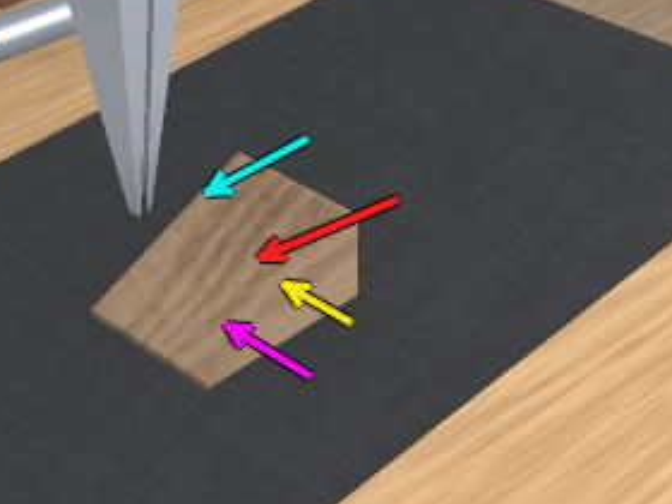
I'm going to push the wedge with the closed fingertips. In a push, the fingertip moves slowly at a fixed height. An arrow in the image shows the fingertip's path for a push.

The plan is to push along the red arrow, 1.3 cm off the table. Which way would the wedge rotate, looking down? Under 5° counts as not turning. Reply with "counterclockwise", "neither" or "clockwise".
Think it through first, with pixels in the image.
The push goes from (395, 200) to (261, 257).
In the image, it goes mostly left.
The center of mass is at (245, 266).
The push's line passes through the center of mass.
Pushing left, through the center of mass, slides it with almost no turn.
Answer: neither
